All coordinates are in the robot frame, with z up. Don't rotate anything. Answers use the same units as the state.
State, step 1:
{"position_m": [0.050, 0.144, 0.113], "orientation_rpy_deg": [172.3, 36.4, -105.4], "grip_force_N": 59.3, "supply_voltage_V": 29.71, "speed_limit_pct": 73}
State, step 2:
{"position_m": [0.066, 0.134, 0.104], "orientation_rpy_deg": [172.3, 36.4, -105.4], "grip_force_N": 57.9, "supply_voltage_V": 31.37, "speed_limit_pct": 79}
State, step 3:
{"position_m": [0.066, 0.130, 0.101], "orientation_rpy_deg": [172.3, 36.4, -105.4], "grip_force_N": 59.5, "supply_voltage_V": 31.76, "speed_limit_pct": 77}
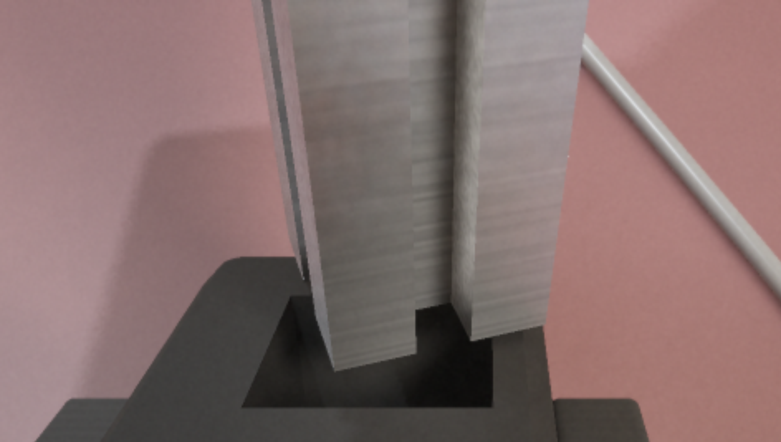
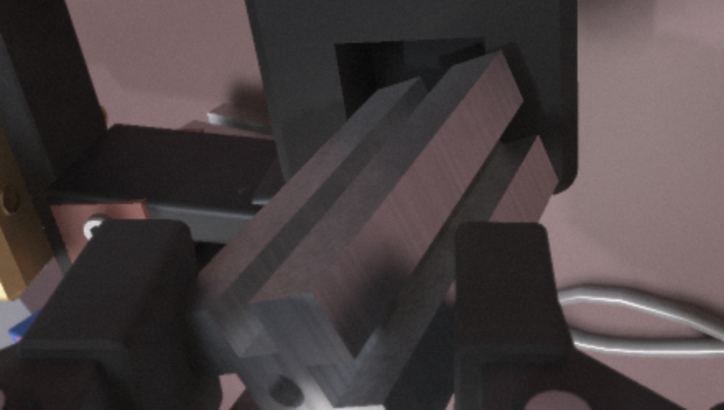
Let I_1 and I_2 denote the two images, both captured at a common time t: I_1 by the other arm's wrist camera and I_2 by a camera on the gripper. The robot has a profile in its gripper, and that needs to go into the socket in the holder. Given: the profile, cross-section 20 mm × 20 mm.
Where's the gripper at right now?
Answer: [0.066, 0.130, 0.101]
